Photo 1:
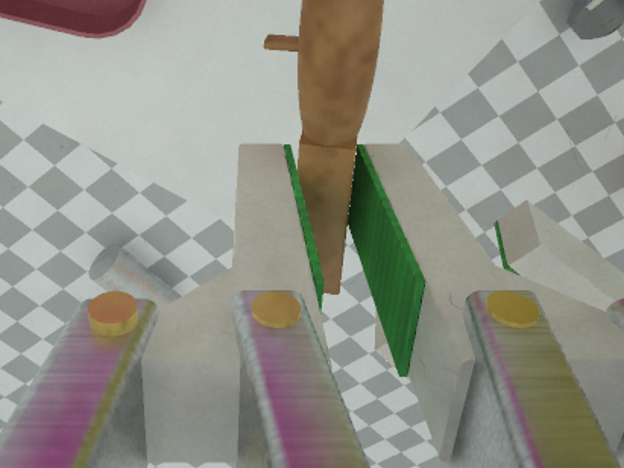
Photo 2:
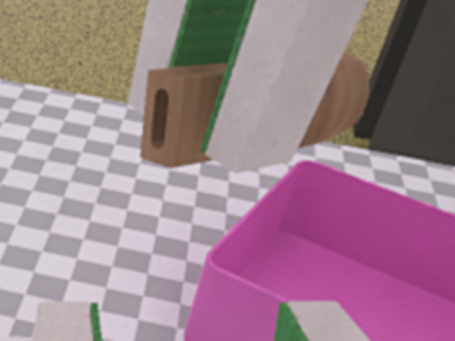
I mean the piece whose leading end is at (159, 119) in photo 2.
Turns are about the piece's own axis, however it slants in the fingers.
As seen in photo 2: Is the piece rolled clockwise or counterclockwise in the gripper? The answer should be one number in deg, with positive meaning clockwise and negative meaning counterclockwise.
-14
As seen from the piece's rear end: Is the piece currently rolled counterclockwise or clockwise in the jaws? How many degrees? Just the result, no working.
Clockwise, 14°
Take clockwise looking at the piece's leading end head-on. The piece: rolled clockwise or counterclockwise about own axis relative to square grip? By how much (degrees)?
Counterclockwise, 14°
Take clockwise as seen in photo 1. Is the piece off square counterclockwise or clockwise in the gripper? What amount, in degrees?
Clockwise, 14°
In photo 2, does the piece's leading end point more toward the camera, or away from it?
Toward
